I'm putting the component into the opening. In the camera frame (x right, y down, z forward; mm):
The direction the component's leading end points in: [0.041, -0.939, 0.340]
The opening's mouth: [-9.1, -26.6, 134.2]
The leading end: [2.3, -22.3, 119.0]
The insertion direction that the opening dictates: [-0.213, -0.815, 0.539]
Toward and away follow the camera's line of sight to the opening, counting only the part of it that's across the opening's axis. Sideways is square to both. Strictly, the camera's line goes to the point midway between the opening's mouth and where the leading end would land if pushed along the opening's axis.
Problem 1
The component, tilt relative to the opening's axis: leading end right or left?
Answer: right

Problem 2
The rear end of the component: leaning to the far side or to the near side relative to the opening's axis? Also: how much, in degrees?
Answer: far side, 11°

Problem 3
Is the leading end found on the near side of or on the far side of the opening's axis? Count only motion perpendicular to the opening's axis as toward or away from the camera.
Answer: near side

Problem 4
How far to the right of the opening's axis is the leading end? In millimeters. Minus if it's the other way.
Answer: 10
